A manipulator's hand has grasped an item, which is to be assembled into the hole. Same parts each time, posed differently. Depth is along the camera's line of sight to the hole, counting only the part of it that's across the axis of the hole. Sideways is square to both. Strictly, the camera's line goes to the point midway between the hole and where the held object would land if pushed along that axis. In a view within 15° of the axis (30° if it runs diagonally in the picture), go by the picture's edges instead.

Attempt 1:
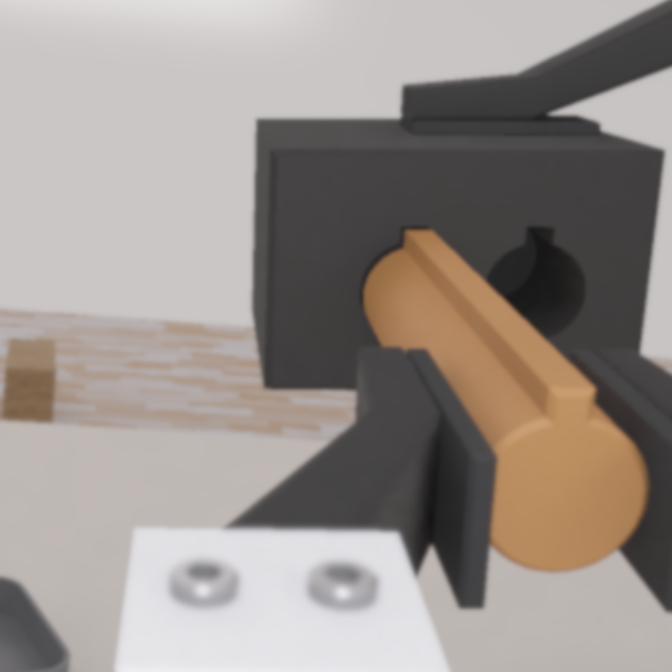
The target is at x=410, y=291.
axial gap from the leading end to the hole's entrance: 3 mm

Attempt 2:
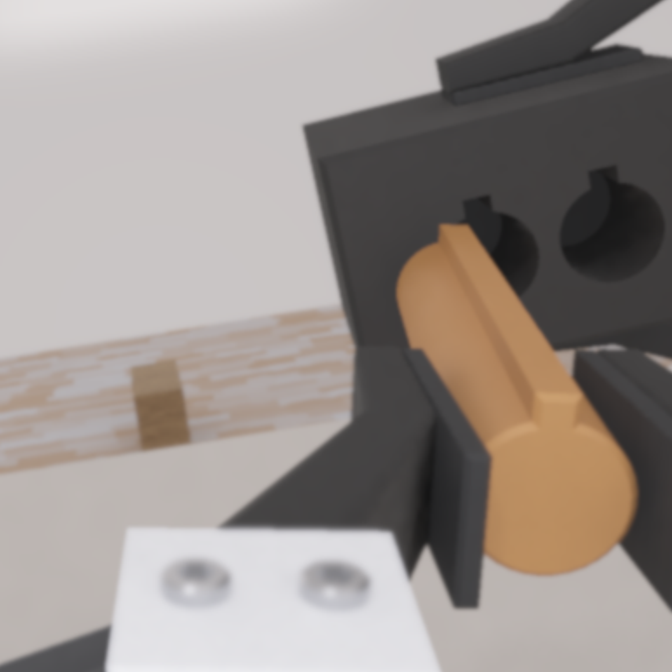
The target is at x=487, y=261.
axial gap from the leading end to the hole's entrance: 6 mm

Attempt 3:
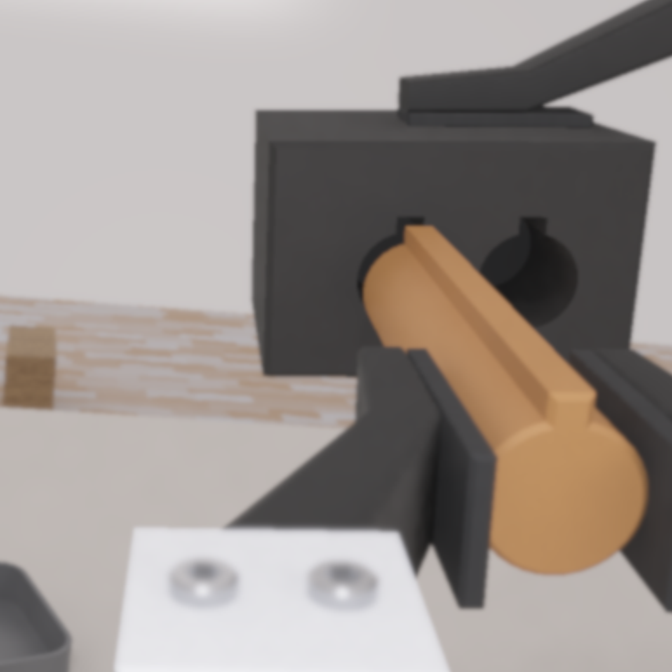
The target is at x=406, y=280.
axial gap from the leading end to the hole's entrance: 7 mm

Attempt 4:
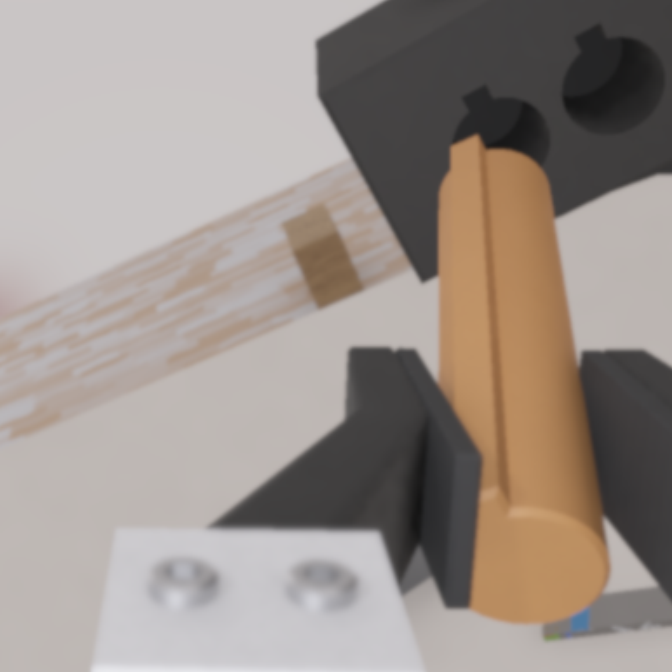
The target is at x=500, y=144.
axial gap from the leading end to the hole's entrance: 25 mm

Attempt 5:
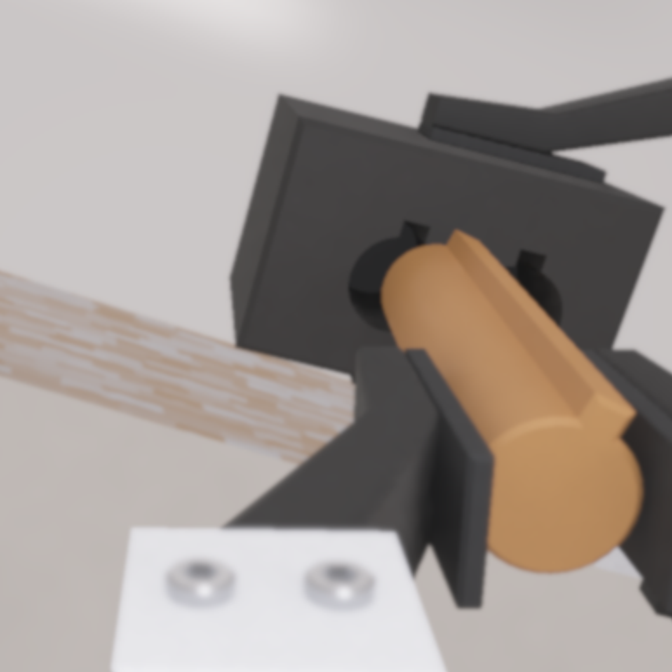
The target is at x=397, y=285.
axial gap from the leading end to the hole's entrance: 7 mm

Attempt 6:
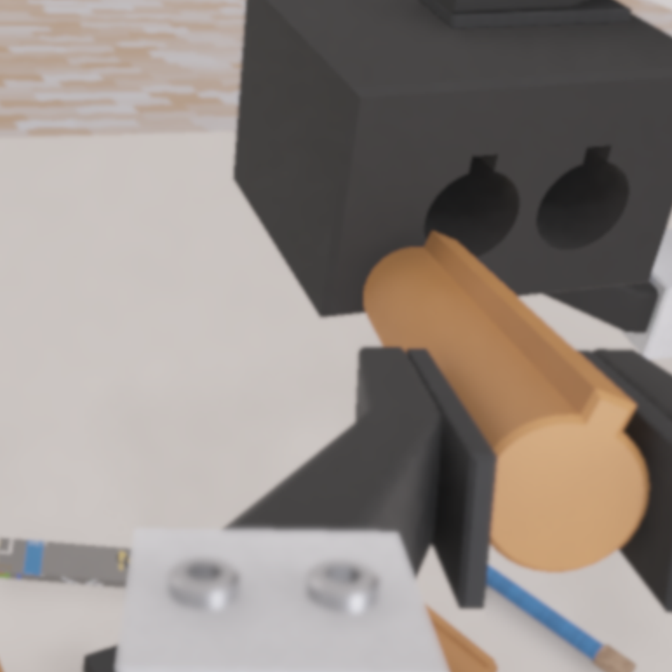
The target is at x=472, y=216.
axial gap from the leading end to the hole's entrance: 5 mm

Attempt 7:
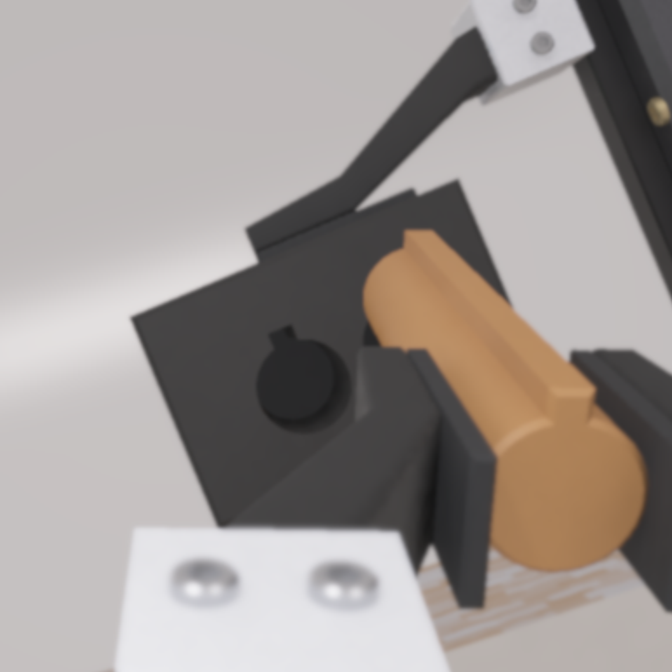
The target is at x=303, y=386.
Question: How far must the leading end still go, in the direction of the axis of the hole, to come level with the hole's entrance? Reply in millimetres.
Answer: Can't tell exactly when looking along the axis: roughly 2 to 22 mm. A look from the side would settle it.

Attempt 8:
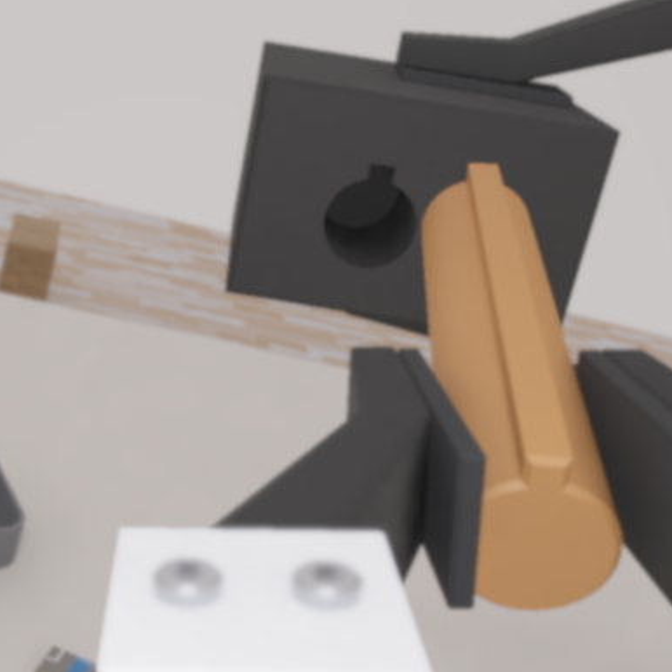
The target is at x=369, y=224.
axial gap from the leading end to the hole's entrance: 23 mm
